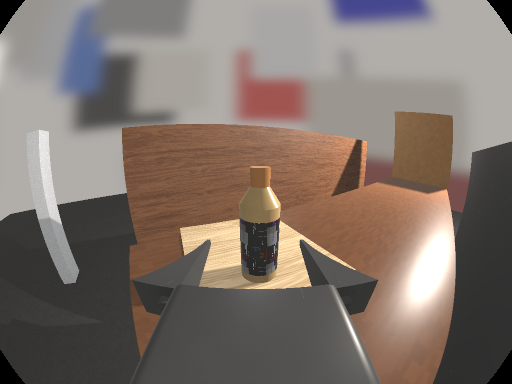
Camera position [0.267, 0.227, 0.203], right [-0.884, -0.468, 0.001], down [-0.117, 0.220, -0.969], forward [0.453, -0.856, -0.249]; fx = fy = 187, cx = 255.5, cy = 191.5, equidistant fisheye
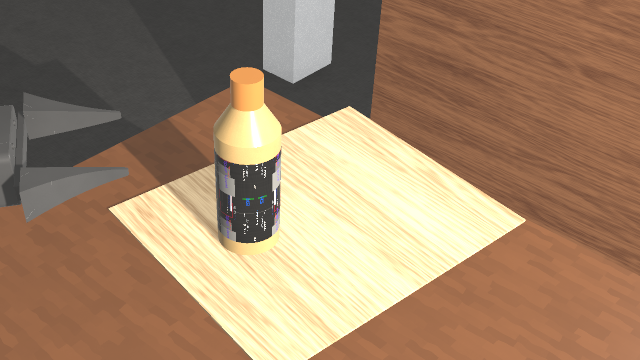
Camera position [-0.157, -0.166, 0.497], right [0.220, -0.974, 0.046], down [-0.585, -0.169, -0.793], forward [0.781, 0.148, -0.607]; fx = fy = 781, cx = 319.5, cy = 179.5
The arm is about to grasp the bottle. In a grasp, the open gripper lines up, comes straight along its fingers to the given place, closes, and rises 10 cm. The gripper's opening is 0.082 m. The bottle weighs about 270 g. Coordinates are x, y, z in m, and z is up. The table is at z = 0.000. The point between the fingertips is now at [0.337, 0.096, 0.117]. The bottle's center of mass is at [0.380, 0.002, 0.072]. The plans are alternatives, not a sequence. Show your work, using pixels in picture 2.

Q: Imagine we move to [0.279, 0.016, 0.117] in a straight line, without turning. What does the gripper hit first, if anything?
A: Path of the gripper's tip: [124, 141] to [190, 199]
Height above the table: 0.117 m to 0.117 m
Nothing is in the way.
Answer: Nothing

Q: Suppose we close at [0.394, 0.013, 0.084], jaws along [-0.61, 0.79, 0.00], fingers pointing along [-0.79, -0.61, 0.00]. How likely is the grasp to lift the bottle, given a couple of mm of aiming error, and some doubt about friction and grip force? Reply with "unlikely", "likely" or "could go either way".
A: Open fingertips: [197, 162] and [282, 143]
Their height above the table: 0.084 m
Way in: clear.
The fingers overlap it by 0.012 m from their tips.
They meet a corner or a slope.
That's too steep for friction to hold.
Answer: unlikely

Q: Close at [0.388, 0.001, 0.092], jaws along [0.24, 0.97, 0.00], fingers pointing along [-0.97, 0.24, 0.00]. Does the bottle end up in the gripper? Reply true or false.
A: Open fingertips: [212, 138] and [291, 165]
Their height above the table: 0.092 m
Way in: clear.
The fingers overlap it by 0.022 m from their tips.
Width at the pads: 0.055 m
Once gripped, the pads press on it about 15° from head-on.
Weight: about 270 g
Center of mass: [248, 174]
The pads can hold that.
Answer: true

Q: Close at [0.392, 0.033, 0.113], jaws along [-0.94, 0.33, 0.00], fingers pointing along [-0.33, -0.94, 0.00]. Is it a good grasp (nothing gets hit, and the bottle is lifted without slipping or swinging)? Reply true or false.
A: Open fingertips: [188, 144] and [245, 103]
Their height above the table: 0.113 m
Way in: clear.
Between the pads: nothing. They close 0.004 m short of it.
Answer: false

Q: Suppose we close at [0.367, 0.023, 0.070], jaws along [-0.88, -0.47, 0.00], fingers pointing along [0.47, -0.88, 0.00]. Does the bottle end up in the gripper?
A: Open fingertips: [213, 154] and [229, 208]
Their height above the table: 0.070 m
Way in: clear.
The fingers overlap it by 0.005 m from their tips.
They only catch its edge, so the first finger pushes it aside.
Answer: No
